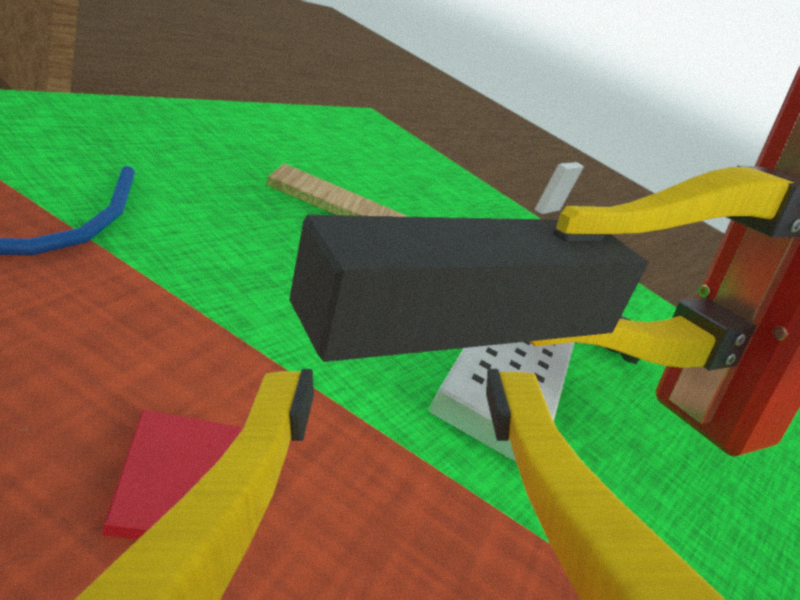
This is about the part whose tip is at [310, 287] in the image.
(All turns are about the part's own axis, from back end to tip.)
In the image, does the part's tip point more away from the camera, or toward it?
Toward
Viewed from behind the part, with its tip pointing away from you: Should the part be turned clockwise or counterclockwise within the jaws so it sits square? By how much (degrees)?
Clockwise, 6.6°
